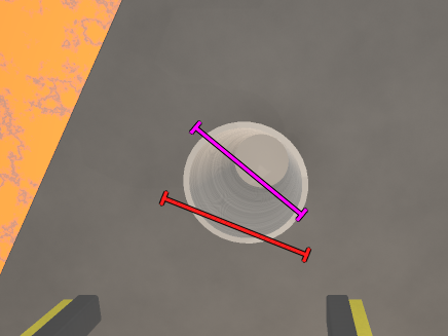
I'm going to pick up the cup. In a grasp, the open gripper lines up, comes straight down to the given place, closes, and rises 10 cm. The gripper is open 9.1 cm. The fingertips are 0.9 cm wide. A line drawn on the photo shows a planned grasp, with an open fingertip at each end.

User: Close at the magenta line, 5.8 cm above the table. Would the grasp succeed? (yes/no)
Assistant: yes
